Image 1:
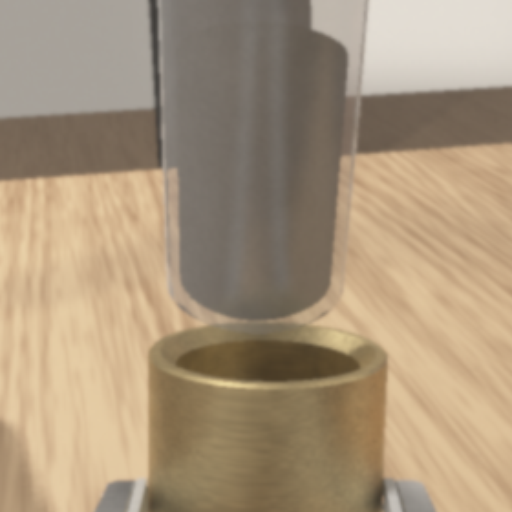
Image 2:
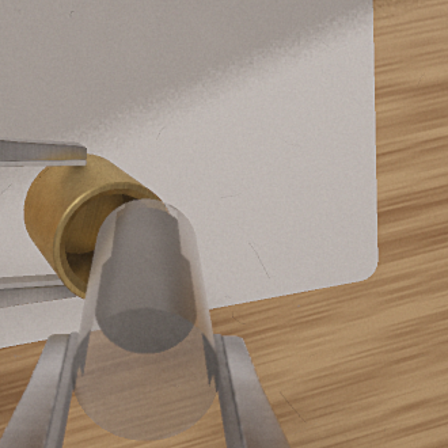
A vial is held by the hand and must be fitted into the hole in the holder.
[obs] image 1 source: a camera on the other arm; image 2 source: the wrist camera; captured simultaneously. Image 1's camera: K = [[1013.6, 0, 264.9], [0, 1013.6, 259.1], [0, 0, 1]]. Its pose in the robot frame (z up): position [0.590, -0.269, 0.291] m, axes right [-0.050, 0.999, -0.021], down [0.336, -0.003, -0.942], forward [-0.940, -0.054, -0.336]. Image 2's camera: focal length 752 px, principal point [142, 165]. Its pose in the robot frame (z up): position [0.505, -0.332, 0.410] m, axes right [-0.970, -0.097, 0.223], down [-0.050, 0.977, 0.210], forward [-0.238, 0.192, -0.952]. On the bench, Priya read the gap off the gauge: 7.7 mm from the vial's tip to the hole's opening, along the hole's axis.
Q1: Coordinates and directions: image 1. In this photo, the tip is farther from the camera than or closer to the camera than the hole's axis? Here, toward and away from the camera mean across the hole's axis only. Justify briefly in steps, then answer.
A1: Image 1: tip at [255, 285], hole at [268, 349]
Image 2: tip at [146, 246], hole at [115, 244]
Let g be the gap along the axis, d the offset away from image 1's camera, and s the offset to the right in image 1
s ≈ -1.9 mm
In image 1 it looks 8.8 mm out along the axis: 0.96 g + 0.27 d = 8.8
In image 2 it looks -5.0 mm across the axis (down is positive): -0.71 d + 0.7 s = -5.0
Solving: g = 7.7 mm, d = 5.2 mm
Answer: farther
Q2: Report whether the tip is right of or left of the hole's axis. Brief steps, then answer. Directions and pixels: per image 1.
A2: Tip at [255, 285], hole at [268, 349]
Gap along the axis ≈ 7.7 mm
Pushed straight in, it lands at [254, 339]
Its miss has a component of 13.9 px left
Scale that way ≈ 7.28 px/mm
Offset = 13.9 / 7.28 = 1.9 mm
Answer: left
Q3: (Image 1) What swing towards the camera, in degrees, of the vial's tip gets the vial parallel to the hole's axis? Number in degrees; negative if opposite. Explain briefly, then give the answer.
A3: If it were straight, the vial would be seen about 78° from end-on
It's seen about 56° from end-on
Its rear end leans 78 - 56 = 22° closer to the camera, so its tip points farther from the camera
Answer: +22
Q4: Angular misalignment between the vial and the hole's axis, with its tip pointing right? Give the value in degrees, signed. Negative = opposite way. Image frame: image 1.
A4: -1
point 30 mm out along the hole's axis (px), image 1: [272, 125]
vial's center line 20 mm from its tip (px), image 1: [259, 156]
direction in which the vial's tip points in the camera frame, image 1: [-0.03, 0.84, 0.54]
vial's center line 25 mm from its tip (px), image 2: [146, 288]
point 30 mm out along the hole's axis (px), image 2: [163, 291]
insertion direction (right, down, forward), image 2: [-0.37, -0.24, 0.89]
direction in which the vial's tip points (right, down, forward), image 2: [0.01, -0.25, 0.97]
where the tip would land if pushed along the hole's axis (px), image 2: [135, 235]
